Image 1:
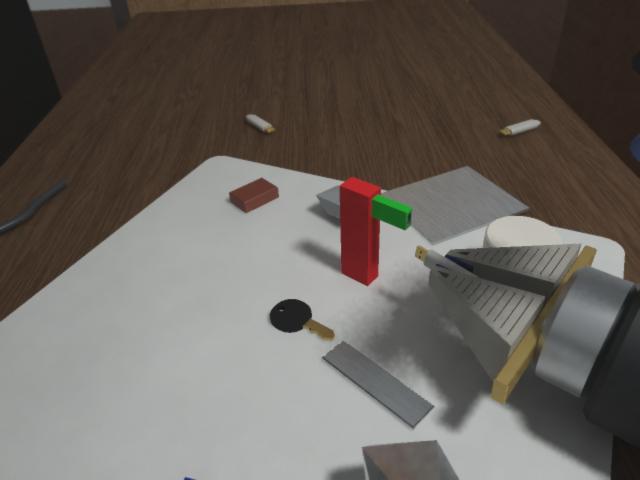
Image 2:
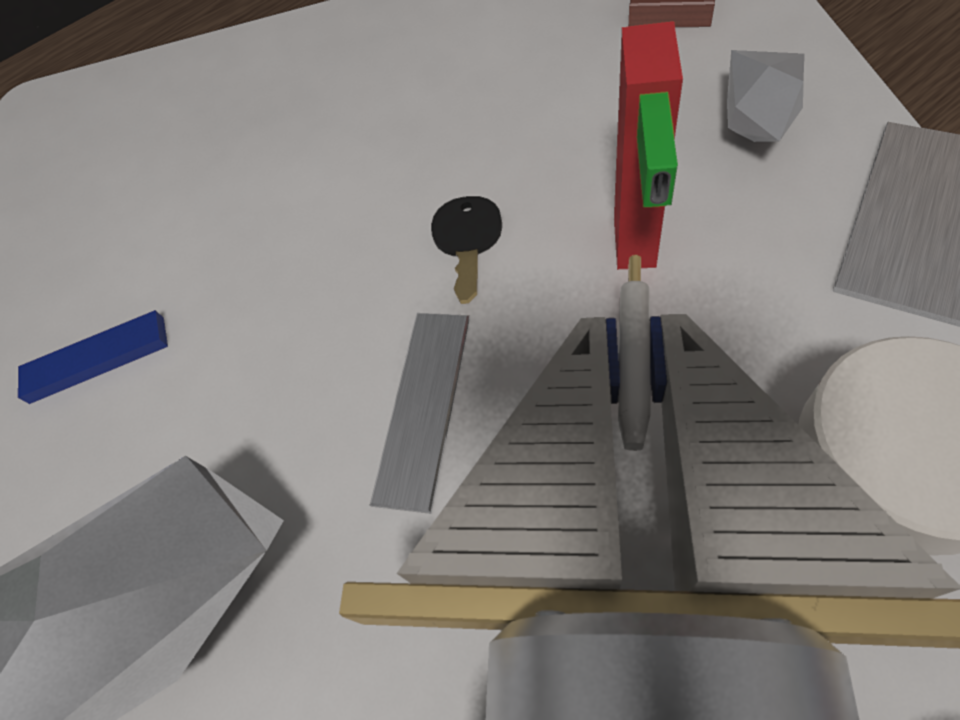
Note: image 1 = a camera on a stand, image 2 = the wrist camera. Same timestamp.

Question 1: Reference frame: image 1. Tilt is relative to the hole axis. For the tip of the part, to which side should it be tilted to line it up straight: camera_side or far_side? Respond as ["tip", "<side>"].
["tip", "far_side"]
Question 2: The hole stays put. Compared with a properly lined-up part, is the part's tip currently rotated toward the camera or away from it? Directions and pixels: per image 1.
The tip is rotated 1.9° toward the camera.
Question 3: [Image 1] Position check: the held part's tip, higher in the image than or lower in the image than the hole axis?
lower
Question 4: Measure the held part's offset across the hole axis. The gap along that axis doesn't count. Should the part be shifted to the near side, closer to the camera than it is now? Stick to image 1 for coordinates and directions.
Yes
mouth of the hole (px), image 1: x=409, y=219
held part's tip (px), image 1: x=416, y=250
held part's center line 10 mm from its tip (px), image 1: x=432, y=259
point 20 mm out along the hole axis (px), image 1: x=442, y=232
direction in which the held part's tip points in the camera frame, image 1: [-0.73, -0.48, 0.48]
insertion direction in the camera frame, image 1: [-0.77, -0.36, 0.52]
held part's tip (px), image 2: x=634, y=264
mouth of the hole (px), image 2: x=660, y=188
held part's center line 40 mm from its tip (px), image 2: x=633, y=437
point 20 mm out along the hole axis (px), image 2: x=669, y=263
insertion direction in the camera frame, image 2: [0.05, -0.87, 0.49]
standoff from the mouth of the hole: 9 mm
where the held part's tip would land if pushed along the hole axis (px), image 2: x=631, y=233
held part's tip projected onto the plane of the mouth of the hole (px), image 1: x=402, y=244
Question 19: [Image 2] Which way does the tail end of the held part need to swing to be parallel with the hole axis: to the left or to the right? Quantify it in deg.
right, 4.3°
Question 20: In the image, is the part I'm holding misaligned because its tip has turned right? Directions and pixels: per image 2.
Yes
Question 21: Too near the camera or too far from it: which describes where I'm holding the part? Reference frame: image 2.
Too far from it.
